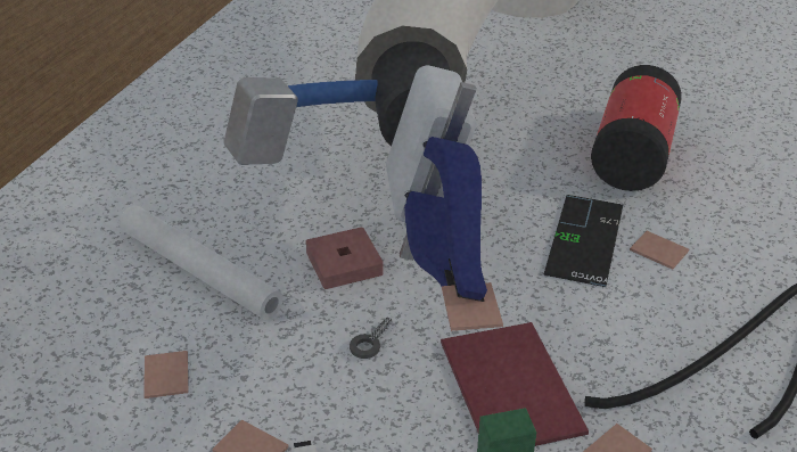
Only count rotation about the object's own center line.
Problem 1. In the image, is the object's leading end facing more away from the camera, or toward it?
Toward
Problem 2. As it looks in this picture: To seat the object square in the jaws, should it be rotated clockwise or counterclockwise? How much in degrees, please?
18° clockwise
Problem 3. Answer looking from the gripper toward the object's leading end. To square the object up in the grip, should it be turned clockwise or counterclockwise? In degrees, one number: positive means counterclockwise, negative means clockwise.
+18
